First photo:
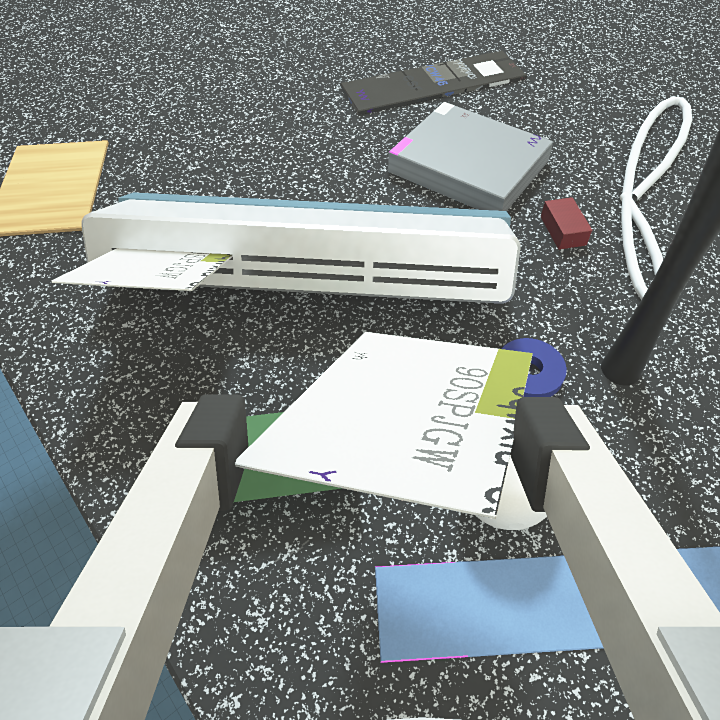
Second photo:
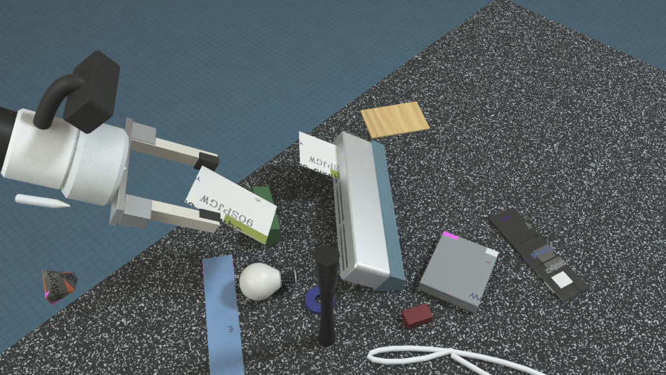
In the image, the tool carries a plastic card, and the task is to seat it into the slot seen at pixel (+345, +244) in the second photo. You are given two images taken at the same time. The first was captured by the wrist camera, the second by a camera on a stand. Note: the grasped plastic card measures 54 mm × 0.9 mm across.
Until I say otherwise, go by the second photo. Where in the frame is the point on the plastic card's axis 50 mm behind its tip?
[226, 201]
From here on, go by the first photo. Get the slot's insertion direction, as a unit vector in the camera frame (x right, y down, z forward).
[0.06, -0.39, 0.92]
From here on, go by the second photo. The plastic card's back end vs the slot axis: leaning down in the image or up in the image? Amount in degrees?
up, 11°
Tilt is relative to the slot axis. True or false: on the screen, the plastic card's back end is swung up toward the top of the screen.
True
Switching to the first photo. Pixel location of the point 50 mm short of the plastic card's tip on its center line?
[404, 410]
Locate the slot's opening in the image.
[435, 268]
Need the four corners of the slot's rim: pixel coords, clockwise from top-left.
[373, 261], [498, 268], [498, 274], [372, 267]
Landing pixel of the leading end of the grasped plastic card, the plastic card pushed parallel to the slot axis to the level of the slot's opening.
[438, 272]
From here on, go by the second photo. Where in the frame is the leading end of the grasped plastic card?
[271, 224]
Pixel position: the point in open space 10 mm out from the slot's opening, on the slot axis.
[337, 242]
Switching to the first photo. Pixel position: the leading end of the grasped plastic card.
[445, 343]
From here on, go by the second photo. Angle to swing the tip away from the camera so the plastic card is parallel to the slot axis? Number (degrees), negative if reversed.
9
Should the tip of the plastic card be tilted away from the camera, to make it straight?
Yes
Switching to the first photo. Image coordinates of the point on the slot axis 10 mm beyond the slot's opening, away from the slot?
[436, 274]
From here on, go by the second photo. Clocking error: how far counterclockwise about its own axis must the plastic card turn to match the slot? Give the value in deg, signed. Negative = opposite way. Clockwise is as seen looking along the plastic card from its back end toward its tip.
-1
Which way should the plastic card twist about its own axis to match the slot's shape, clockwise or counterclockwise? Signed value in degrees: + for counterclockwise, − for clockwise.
-1
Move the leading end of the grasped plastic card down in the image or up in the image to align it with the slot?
up
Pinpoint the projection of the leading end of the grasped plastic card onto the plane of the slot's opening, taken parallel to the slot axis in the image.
[344, 246]
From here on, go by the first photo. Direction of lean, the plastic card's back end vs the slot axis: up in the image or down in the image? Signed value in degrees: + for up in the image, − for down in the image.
1
